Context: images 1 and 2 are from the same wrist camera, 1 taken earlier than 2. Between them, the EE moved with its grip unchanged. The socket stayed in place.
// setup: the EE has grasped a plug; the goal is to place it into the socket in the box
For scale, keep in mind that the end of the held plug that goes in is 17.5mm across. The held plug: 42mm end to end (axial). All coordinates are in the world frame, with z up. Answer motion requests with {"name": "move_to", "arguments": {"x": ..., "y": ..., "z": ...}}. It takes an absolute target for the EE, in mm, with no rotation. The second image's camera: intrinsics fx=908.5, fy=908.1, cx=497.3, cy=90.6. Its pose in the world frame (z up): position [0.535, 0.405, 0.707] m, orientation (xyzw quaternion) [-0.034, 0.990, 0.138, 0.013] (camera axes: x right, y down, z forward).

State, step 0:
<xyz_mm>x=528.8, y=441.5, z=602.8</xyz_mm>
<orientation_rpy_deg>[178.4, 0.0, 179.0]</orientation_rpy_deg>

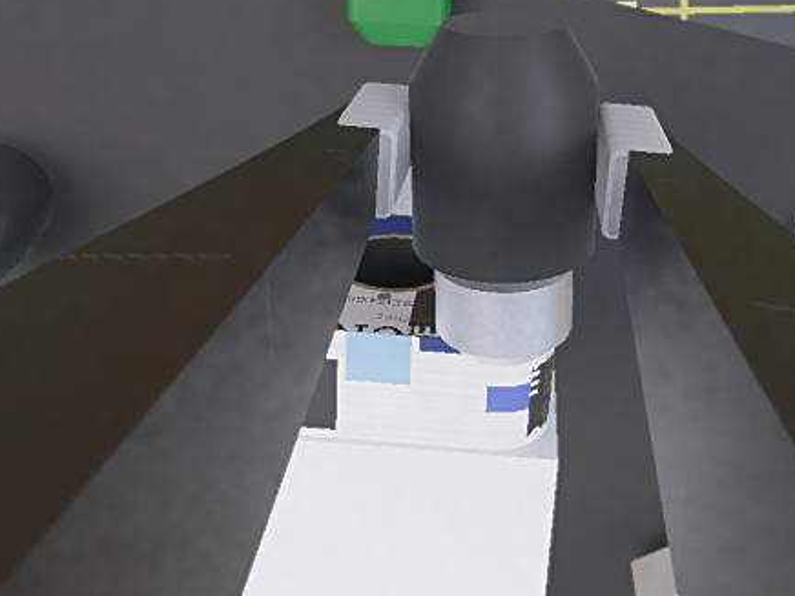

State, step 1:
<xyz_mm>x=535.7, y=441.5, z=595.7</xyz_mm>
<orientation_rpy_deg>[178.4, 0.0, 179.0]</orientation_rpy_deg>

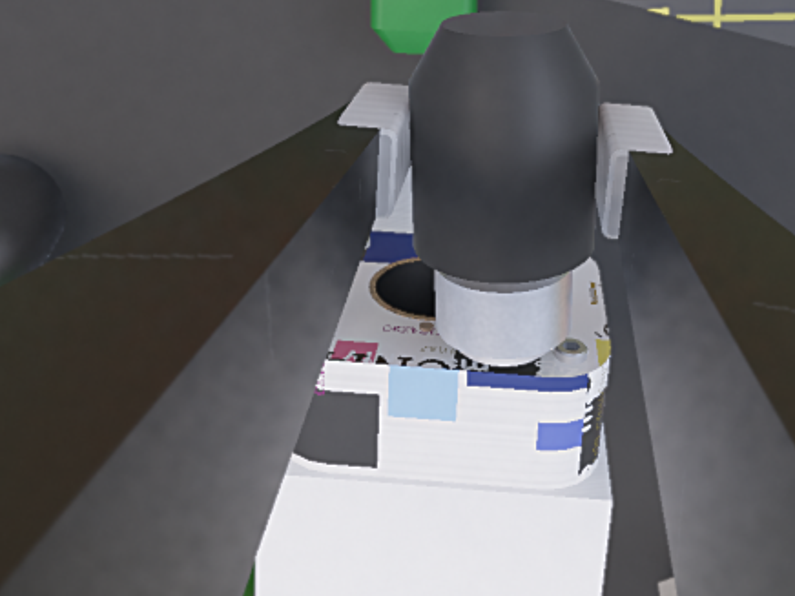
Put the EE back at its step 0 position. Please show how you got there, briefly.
Now at x=535.7, y=441.5, z=595.7
Move by x=-6.9, y=0.0, z=7.1
x: 535.7 - 6.9 = 528.8
y: 441.5 + 0.0 = 441.5
z: 595.7 + 7.1 = 602.8
Answer: {"name": "move_to", "arguments": {"x": 528.8, "y": 441.5, "z": 602.8}}
